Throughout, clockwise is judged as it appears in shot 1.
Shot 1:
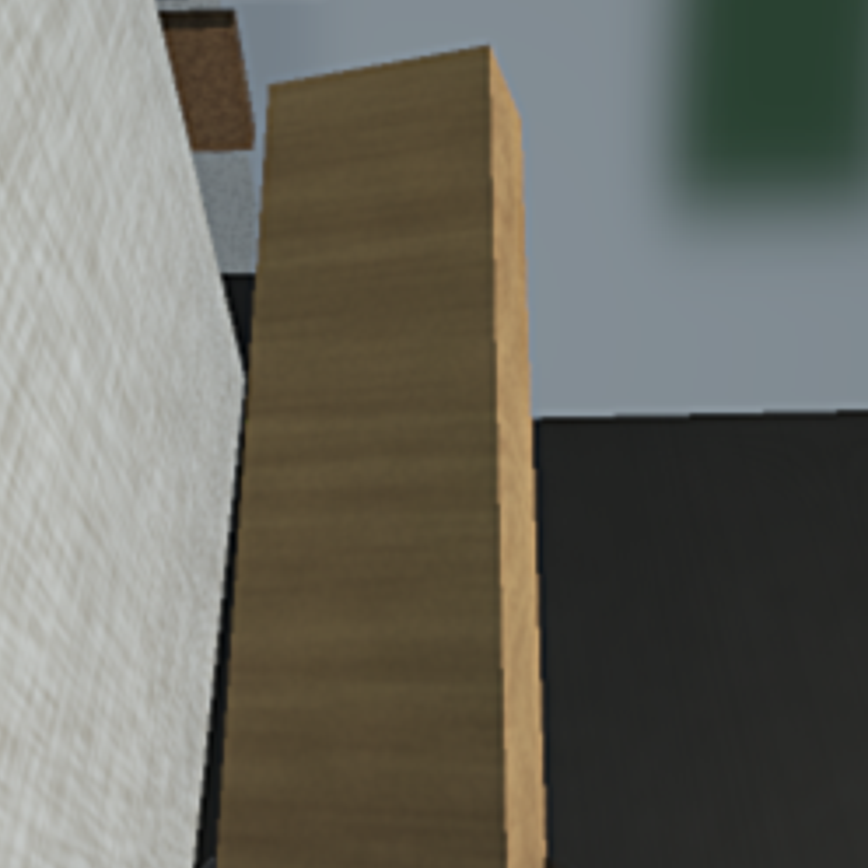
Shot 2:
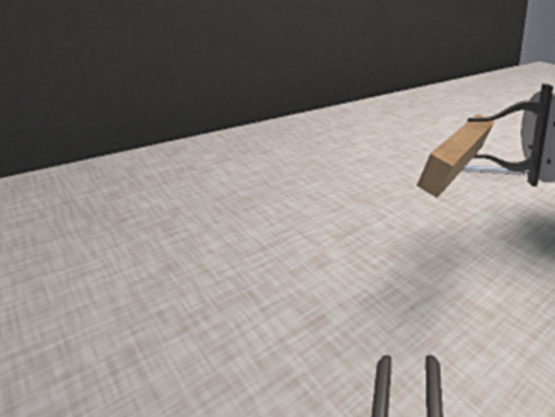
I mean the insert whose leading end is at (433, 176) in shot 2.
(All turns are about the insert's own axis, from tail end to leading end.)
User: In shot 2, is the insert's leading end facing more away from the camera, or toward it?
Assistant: Toward
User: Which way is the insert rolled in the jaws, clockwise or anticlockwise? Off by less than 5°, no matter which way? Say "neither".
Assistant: Anticlockwise
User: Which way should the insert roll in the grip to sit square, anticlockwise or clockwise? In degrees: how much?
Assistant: Clockwise, 18°
